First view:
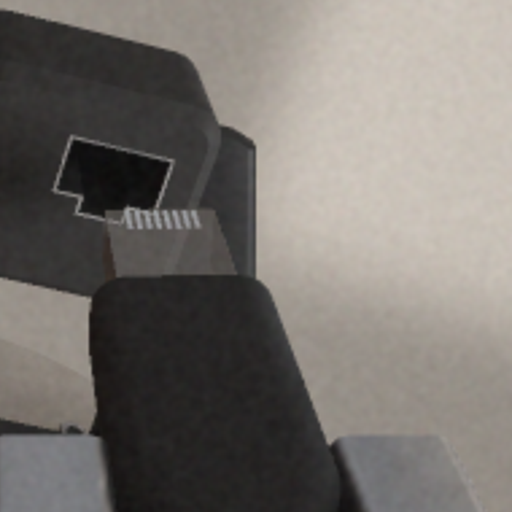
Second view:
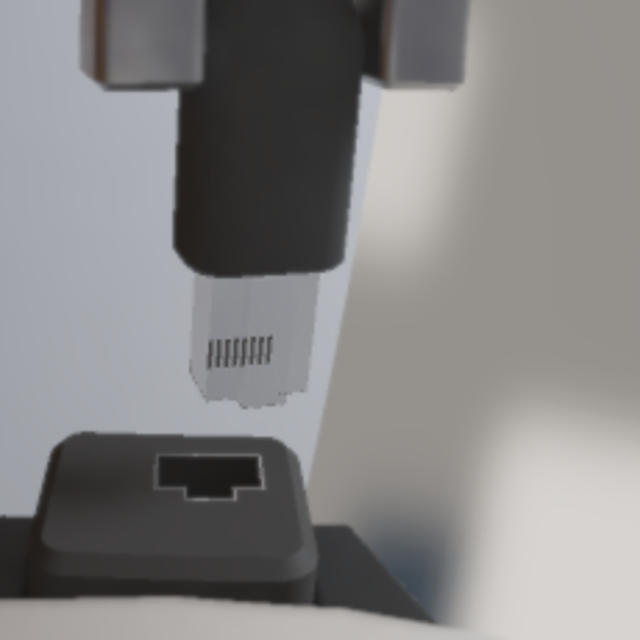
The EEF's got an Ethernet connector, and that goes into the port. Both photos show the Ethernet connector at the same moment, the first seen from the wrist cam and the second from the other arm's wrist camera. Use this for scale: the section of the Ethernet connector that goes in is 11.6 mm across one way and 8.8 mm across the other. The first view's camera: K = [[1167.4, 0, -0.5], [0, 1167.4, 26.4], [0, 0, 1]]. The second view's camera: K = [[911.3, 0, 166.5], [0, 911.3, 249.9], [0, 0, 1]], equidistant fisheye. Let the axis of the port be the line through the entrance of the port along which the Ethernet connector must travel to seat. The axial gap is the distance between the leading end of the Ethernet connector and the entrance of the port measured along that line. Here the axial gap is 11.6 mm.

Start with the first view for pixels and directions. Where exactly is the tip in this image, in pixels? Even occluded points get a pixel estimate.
x=157, y=234

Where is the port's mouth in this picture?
x=113, y=175

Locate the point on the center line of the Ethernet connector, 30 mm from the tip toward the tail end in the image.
x=206, y=434

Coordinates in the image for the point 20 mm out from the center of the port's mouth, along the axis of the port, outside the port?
x=131, y=271

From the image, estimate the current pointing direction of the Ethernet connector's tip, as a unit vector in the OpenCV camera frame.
[-0.01, -0.39, 0.92]

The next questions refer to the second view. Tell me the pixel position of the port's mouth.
x=208, y=471

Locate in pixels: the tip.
x=247, y=383

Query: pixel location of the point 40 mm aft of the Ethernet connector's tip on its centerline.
x=274, y=14

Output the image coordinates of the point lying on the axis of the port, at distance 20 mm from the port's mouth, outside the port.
x=216, y=313

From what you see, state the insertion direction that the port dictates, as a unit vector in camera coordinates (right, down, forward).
[-0.02, 0.95, 0.32]

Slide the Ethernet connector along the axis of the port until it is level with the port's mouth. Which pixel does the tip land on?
x=241, y=471

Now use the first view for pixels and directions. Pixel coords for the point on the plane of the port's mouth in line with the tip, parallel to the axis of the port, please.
x=145, y=182

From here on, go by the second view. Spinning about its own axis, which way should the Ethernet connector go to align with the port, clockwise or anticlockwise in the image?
It should go clockwise.

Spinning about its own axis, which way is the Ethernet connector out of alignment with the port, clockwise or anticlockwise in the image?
It's out anticlockwise.

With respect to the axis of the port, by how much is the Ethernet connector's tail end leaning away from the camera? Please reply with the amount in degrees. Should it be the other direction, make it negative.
-1

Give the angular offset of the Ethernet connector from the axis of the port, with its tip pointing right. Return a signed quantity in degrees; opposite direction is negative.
-1
